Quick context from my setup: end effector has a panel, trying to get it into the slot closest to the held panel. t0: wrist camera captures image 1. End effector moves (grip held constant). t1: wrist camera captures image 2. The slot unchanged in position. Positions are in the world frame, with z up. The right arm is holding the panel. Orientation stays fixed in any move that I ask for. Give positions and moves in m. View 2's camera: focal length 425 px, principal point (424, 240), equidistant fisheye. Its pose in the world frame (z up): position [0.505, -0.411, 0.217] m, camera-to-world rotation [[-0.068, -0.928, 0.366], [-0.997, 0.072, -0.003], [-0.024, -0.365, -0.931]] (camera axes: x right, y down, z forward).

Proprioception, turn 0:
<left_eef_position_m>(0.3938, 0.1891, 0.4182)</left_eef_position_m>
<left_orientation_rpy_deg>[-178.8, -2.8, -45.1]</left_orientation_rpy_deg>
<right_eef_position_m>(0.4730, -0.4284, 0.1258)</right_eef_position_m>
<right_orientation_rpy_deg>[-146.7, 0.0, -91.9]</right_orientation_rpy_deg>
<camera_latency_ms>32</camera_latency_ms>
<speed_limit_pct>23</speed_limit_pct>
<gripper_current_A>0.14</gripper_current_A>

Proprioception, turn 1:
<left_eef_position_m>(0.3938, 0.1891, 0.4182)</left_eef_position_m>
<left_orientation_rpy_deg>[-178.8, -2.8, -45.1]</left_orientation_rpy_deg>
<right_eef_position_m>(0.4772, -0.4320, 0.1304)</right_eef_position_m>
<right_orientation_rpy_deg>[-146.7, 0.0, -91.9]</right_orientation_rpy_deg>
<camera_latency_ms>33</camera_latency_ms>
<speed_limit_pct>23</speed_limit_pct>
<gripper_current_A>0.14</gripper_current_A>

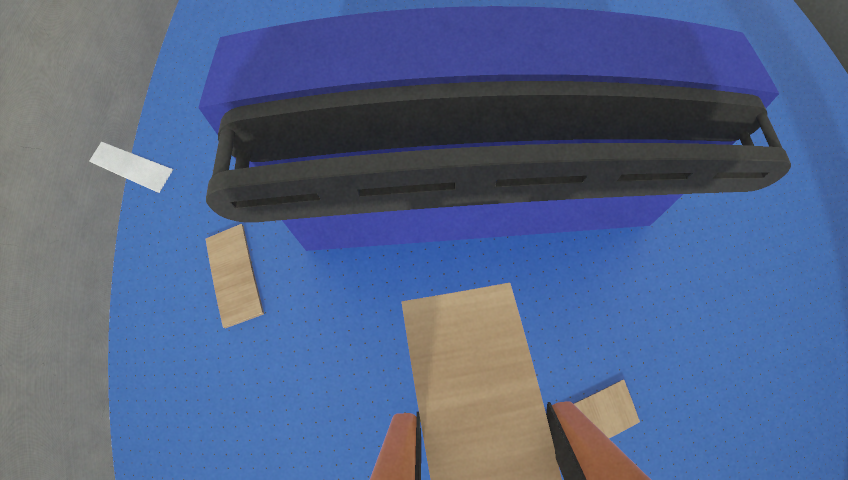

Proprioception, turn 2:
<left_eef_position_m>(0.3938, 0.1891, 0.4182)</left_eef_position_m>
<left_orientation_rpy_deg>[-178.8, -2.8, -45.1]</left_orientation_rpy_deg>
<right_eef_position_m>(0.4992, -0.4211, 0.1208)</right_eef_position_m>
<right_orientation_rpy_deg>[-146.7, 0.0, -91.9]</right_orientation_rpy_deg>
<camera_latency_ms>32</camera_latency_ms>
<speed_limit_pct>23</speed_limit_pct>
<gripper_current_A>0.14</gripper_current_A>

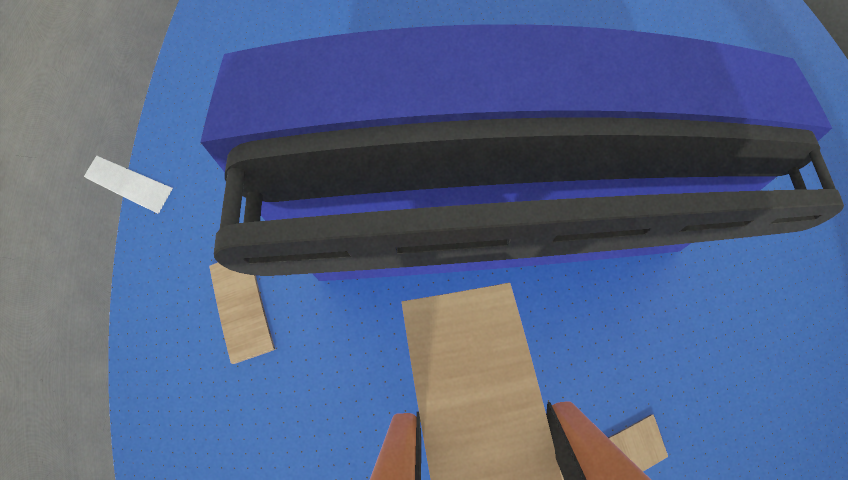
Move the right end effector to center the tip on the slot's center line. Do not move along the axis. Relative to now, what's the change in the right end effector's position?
(0.0000, -0.0003, 0.0024)
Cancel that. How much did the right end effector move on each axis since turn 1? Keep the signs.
(0.0220, 0.0109, -0.0096)
